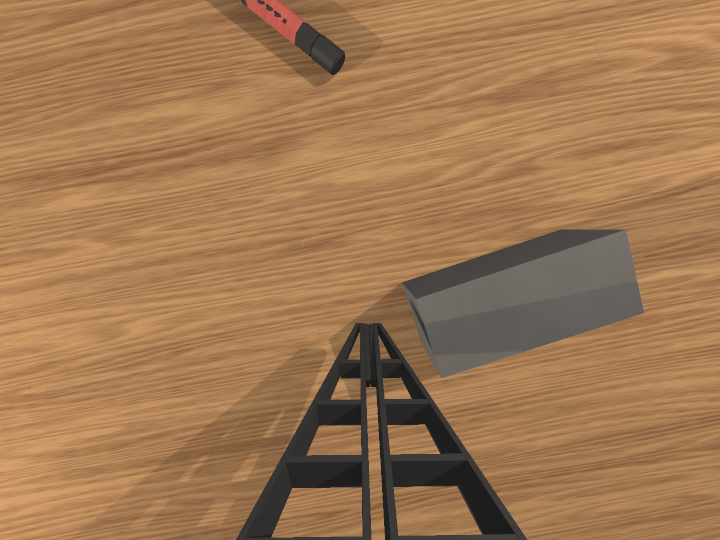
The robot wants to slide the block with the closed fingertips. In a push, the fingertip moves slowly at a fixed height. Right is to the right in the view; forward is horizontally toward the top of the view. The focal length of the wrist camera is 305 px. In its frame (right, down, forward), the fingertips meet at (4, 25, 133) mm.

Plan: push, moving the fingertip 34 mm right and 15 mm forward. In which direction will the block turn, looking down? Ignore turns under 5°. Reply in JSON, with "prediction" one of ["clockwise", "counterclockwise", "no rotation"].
{"prediction": "clockwise"}
